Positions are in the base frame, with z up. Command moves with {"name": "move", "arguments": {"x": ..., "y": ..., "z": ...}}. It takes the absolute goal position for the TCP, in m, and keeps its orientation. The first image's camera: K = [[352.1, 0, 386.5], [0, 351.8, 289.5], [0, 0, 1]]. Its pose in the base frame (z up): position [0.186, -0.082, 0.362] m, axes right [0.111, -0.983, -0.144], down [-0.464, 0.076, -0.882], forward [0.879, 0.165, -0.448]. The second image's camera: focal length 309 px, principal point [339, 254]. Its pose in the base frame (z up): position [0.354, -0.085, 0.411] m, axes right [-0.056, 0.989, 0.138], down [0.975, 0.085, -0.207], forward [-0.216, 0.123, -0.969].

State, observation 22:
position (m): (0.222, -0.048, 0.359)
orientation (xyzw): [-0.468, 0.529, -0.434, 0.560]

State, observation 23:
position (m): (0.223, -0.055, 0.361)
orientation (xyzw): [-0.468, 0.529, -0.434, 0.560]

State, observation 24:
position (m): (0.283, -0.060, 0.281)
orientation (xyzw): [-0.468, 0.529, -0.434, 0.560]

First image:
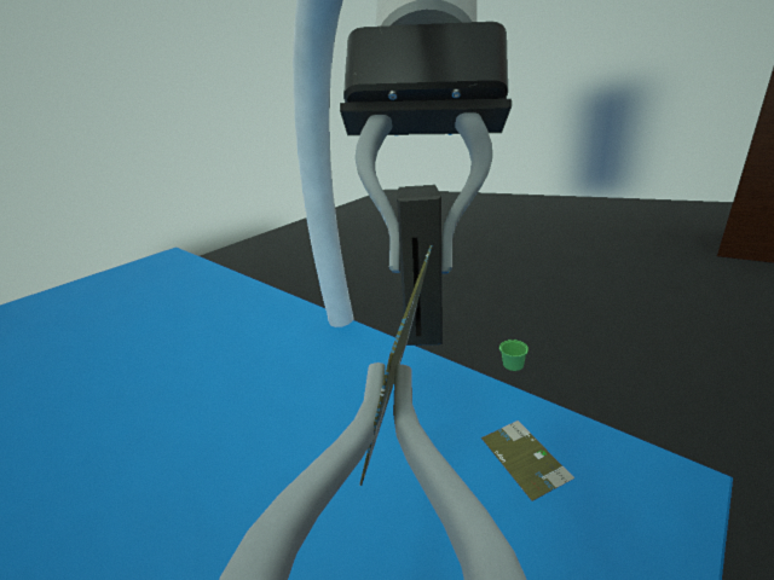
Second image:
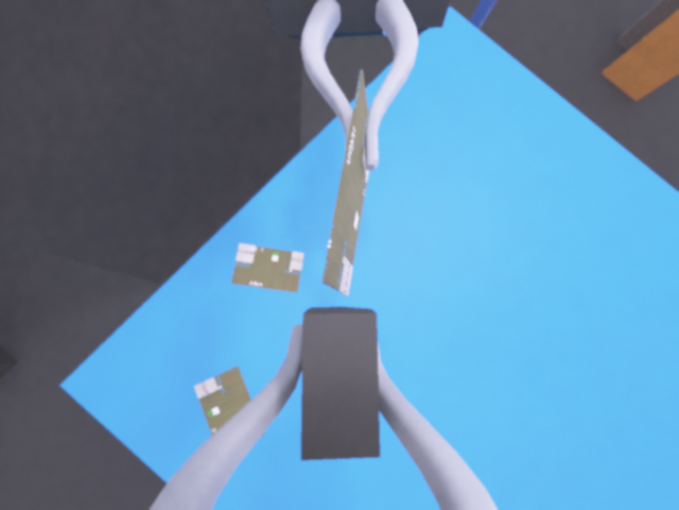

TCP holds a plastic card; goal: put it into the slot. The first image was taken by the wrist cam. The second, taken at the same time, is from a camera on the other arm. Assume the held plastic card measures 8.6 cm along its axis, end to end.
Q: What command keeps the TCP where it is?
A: {"name": "move", "arguments": {"x": 0.283, "y": -0.060, "z": 0.281}}

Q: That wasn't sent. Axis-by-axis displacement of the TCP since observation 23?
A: (0.060, -0.005, -0.080)

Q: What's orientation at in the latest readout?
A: [-0.468, 0.529, -0.434, 0.560]

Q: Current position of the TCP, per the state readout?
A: (0.283, -0.060, 0.281)

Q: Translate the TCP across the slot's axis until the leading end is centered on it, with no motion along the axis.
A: {"name": "move", "arguments": {"x": 0.283, "y": -0.059, "z": 0.281}}
